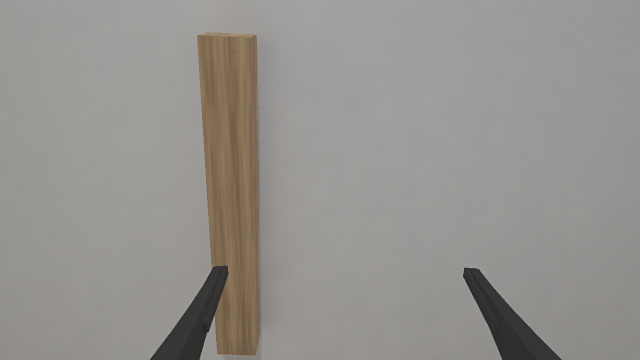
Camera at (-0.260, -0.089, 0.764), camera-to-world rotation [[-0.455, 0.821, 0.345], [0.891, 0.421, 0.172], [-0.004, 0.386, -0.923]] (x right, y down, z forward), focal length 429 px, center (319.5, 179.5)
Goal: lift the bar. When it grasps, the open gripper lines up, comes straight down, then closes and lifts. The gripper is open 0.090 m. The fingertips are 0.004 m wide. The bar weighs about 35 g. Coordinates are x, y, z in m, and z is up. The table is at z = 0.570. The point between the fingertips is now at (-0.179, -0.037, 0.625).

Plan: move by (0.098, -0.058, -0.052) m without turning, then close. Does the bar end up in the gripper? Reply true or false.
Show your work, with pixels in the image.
Open fingertips: (81, 308) and (244, 310)
Their height above the table: 0.004 m
Way in: a finger hits the bar at (243, 330).
Answer: false
